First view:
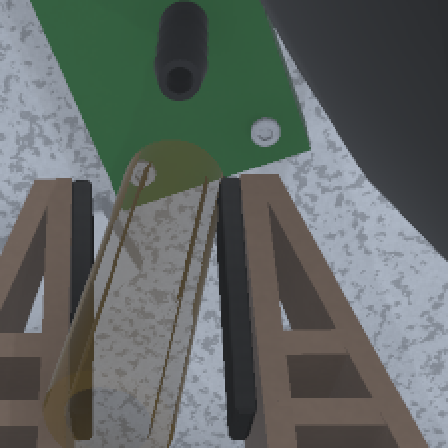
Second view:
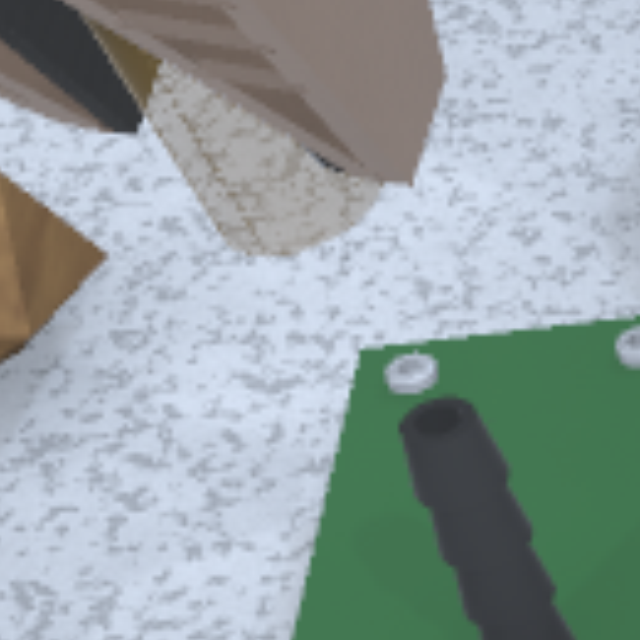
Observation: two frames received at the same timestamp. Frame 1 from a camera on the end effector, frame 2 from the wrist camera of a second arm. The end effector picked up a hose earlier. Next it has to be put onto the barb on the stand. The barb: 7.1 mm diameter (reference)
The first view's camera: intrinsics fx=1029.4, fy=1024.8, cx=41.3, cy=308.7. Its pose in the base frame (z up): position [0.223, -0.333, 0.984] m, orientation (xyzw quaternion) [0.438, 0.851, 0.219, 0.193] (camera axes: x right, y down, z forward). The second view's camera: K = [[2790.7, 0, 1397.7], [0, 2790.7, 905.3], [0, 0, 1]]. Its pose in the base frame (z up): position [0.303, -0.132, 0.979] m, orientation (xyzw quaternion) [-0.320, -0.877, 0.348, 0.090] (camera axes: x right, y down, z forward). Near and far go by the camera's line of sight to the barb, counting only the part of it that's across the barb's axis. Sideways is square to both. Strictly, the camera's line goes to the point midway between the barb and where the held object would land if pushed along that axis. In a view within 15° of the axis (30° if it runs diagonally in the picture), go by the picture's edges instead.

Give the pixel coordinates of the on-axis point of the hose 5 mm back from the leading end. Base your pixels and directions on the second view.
(267, 142)

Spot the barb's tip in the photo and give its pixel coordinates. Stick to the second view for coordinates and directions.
(437, 420)

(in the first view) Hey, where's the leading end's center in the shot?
(174, 182)

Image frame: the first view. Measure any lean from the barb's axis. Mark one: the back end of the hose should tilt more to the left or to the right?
right

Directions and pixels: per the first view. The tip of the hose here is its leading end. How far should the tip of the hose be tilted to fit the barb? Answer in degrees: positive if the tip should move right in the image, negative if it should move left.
-6°

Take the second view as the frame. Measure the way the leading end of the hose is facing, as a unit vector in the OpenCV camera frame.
[0.19, 0.62, 0.76]

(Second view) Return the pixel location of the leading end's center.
(305, 205)

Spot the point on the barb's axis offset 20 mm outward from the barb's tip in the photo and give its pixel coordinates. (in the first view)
(175, 143)

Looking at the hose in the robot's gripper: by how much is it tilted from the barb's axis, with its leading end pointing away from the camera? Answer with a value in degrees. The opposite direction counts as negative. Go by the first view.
-5

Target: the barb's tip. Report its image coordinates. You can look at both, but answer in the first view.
(179, 80)

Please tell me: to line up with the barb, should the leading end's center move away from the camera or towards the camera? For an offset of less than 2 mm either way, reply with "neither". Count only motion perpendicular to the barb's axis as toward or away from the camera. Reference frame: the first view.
Towards

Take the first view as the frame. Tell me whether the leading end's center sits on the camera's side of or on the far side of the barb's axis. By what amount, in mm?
Far side, 4.2 mm

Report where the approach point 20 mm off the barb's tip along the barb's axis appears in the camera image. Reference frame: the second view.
(342, 183)

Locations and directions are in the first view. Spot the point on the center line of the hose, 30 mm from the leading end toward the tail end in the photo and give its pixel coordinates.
(128, 346)

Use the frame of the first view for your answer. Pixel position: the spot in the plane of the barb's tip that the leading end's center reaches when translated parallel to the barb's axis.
(179, 111)

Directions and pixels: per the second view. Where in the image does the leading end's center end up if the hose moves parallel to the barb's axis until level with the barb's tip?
(410, 457)
